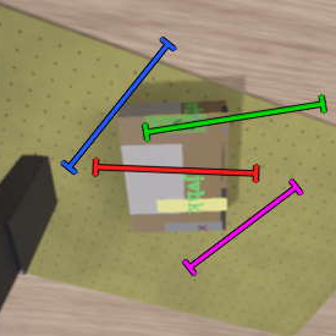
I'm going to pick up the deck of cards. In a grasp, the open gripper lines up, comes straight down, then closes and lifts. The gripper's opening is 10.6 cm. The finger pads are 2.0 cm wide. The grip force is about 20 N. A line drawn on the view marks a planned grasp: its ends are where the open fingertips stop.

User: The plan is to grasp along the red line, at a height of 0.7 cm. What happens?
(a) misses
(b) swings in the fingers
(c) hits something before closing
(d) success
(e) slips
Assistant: d
